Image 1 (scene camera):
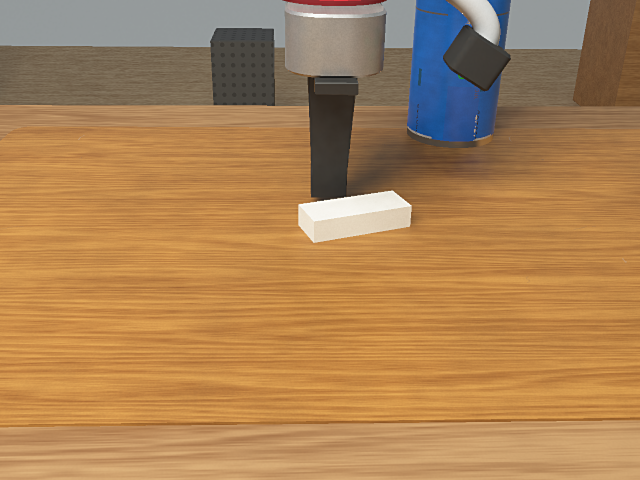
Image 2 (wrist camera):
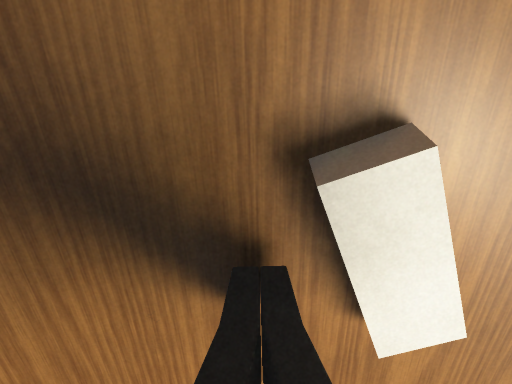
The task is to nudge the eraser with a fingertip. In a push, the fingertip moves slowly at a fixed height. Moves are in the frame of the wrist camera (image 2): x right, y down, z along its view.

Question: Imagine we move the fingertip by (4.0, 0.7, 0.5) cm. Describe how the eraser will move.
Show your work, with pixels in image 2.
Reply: The push goes from (260, 296) to (402, 317).
In image 2, it goes mostly right.
The center of mass is at (393, 254).
The push's line passes below the center of mass.
Pushing right, below the center of mass, turns it counterclockwise.
Answer: It slides, and turns counterclockwise by about 30° (seen from above).
